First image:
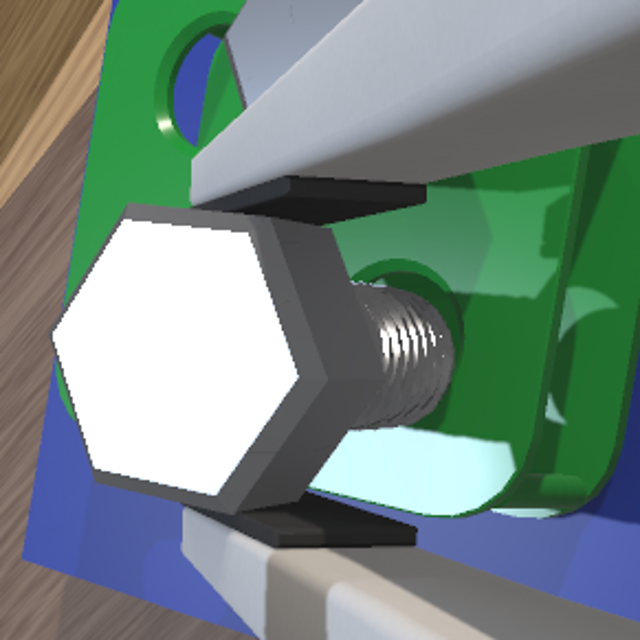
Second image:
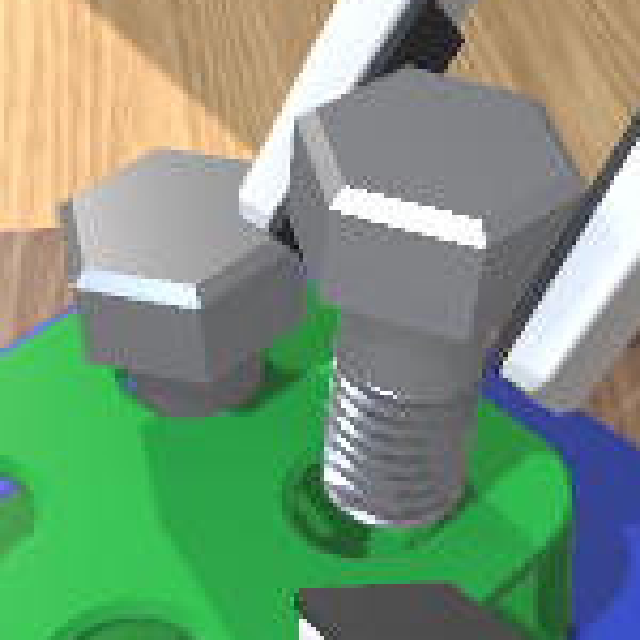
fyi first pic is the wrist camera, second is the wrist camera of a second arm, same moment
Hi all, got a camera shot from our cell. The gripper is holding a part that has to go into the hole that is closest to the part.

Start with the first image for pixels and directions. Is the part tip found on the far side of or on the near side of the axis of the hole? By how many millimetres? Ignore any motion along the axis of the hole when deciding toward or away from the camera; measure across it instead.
2.2 mm to the near side

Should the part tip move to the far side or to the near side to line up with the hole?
far side

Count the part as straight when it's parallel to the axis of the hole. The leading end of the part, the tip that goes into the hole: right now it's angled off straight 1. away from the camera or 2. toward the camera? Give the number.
1

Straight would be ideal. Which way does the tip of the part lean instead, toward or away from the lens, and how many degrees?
Away from the lens, 7°

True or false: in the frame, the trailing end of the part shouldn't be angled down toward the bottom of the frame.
True

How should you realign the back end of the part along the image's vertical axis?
Tilt it up

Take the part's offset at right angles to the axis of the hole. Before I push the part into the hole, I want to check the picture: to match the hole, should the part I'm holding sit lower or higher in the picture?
higher
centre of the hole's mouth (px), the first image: [390, 340]
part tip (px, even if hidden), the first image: [391, 357]
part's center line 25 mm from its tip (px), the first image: [307, 356]
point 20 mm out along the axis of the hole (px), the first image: [310, 325]
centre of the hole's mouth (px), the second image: [367, 491]
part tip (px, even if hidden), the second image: [390, 479]
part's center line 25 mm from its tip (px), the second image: [411, 338]
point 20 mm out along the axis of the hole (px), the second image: [361, 385]
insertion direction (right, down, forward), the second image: [0.03, 0.80, 0.60]
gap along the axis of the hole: 2.4 mm
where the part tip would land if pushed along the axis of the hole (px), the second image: [390, 491]
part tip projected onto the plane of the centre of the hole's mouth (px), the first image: [400, 358]

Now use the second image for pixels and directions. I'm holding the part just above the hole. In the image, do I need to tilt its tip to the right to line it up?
Yes

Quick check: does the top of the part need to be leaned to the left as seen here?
Yes.

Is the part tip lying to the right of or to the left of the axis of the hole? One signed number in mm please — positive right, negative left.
3.1

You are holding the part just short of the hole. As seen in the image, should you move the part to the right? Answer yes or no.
No

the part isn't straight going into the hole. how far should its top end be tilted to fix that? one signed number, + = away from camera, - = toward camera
-2°
